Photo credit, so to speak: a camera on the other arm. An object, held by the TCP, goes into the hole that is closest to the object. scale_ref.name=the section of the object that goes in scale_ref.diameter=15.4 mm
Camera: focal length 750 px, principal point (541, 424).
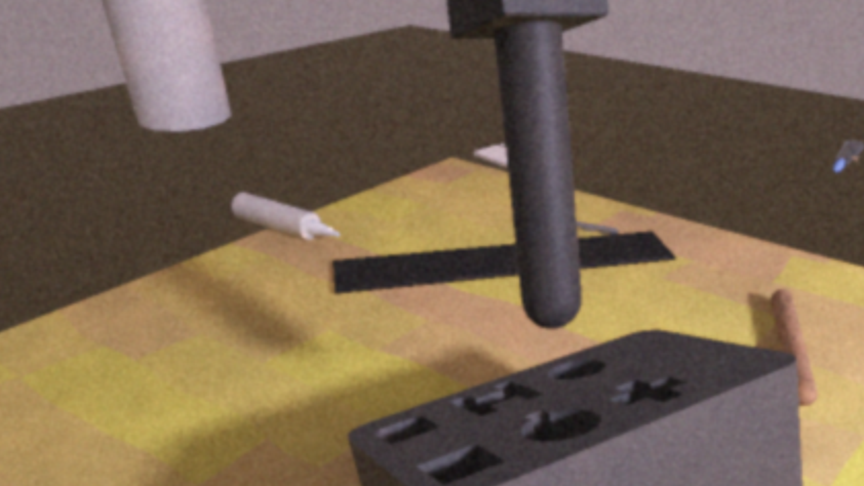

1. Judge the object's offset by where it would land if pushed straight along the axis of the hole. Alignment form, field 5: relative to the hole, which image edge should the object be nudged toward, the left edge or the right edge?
Right edge

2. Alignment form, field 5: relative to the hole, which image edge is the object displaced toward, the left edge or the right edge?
Left edge

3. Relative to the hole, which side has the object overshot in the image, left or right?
Left

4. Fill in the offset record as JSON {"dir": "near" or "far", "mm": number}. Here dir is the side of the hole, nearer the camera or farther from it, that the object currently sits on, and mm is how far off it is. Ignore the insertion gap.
{"dir": "near", "mm": 3}

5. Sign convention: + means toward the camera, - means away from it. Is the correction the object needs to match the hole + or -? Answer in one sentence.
The correction is -.

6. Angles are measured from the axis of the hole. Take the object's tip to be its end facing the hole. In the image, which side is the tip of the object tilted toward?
Left
